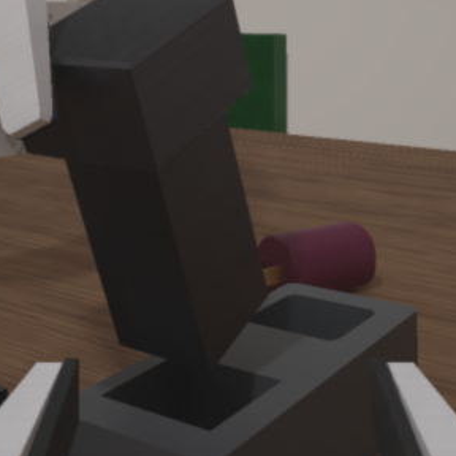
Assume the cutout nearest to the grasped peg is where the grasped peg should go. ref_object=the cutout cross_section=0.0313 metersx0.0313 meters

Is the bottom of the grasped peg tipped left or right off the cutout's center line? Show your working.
Bottom at [196, 323]
50 mm back along its center line: [149, 147]
If it were straight, that would be at [197, 121]
The difference has a component of 46.2 px left
At about 4.1 px/mm, that's 46.2 / 4.1 = 11.3 mm
Its rear end leans asin(11.3 / 50) = 13° that way, so its bottom points right
Final answer: right
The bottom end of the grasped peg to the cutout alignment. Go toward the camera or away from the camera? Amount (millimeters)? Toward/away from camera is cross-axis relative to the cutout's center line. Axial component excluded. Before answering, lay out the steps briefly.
Bottom at [196, 323], cutout at [193, 388]
Gap along the axis ≈ 11.9 mm
Pushed straight in, it lands at [196, 373]
Its miss has a component of 14.8 px away from the camera
Scale that way ≈ 1.72 px/mm
Offset = 14.8 / 1.72 = 8.6 mm
Final answer: 8.6 mm toward
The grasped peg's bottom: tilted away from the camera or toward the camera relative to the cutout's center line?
away
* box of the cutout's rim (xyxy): [99, 352, 282, 431]
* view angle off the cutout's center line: 68°
